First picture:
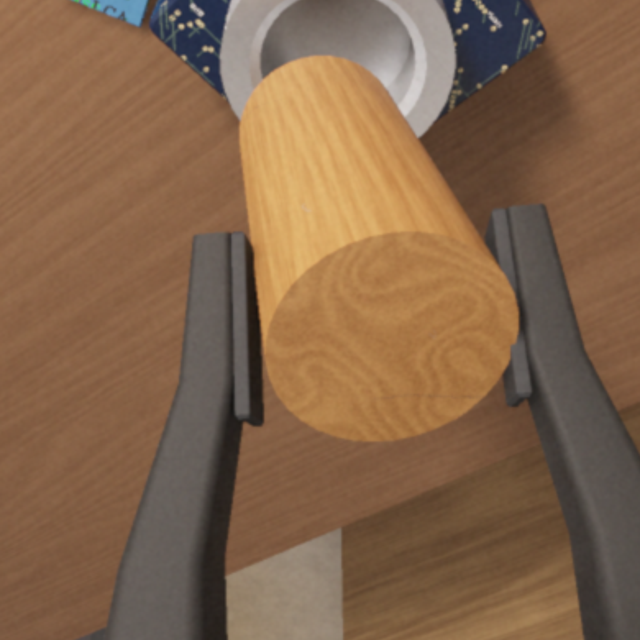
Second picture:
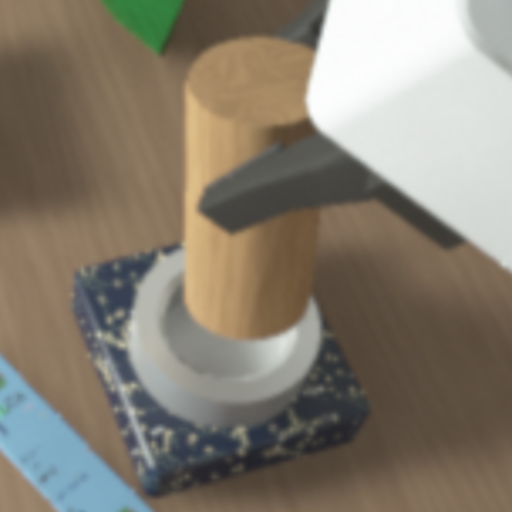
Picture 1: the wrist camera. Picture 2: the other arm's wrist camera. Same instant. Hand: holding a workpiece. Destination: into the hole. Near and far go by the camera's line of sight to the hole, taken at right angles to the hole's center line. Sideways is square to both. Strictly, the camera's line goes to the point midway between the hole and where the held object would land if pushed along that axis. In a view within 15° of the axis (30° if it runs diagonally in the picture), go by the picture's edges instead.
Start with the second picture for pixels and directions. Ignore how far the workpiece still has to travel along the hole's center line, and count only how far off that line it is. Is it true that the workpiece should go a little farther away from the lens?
Yes
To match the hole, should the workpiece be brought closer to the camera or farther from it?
Farther
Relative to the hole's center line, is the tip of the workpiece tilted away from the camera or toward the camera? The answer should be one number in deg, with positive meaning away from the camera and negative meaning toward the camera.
-9
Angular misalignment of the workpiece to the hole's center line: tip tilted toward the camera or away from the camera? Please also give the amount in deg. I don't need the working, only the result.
9 degrees toward
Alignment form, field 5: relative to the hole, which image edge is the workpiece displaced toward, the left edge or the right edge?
Right edge
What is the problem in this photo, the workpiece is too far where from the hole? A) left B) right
B
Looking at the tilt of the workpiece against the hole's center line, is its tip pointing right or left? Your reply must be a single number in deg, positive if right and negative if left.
9
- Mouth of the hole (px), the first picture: (338, 70)
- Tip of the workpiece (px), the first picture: (320, 134)
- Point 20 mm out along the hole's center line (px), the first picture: (339, 121)
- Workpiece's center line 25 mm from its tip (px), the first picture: (340, 193)
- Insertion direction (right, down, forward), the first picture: [-0.02, -0.64, 0.77]
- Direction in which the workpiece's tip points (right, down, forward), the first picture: [-0.16, -0.49, 0.86]
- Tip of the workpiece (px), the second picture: (246, 294)
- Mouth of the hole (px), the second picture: (226, 319)
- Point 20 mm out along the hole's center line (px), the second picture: (239, 277)
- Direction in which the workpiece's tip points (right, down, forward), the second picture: [0.11, 0.72, 0.68]
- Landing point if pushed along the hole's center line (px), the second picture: (233, 334)
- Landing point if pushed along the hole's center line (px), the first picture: (320, 83)
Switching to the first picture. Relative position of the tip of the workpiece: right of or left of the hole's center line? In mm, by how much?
3.6 mm left
